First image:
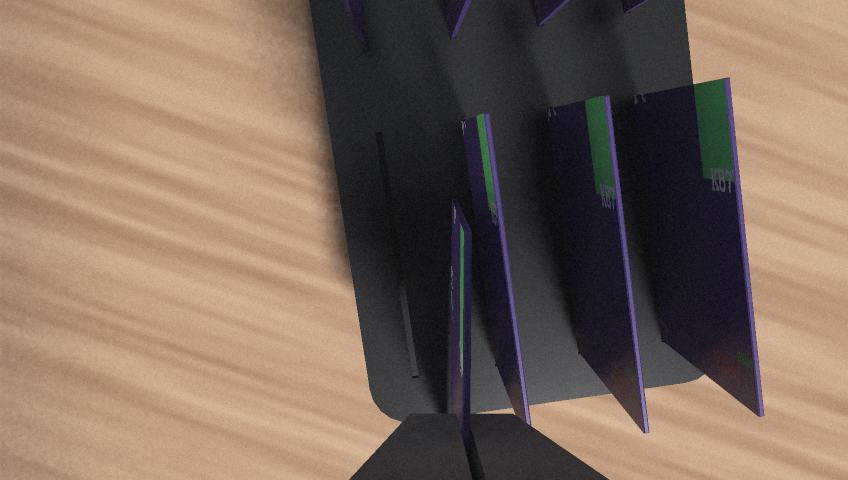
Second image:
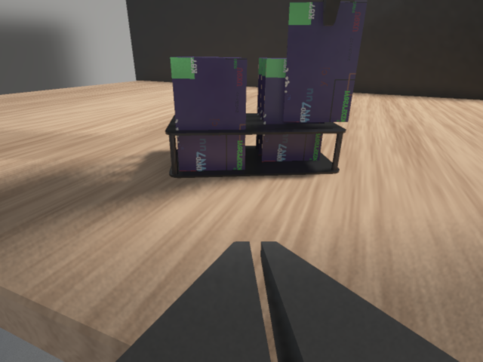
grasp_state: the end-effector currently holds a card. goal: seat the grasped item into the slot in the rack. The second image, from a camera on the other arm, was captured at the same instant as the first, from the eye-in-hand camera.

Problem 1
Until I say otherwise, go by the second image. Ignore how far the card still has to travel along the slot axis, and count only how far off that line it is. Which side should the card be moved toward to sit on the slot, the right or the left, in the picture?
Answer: left

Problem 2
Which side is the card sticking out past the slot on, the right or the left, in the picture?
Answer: right

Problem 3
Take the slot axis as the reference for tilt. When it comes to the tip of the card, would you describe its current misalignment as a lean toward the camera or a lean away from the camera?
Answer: Away

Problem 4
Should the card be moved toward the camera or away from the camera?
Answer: toward the camera

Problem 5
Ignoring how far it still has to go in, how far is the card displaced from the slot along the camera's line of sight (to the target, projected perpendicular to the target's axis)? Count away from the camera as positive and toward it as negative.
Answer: +14.6 mm

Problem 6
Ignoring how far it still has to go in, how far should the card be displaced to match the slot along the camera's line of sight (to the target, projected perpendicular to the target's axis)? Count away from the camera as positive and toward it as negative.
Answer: -14.6 mm
